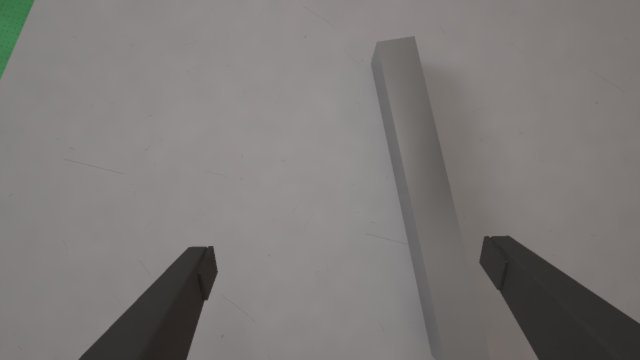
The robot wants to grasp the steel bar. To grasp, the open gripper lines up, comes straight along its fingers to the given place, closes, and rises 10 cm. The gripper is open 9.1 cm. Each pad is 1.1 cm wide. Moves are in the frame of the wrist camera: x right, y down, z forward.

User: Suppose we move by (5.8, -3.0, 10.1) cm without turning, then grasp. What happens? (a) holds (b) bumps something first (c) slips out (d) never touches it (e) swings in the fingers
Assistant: a

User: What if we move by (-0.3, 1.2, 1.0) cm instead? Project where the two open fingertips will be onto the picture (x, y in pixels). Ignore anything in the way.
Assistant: (214, 285) and (459, 276)

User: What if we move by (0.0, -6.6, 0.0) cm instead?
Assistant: (215, 65) and (481, 57)
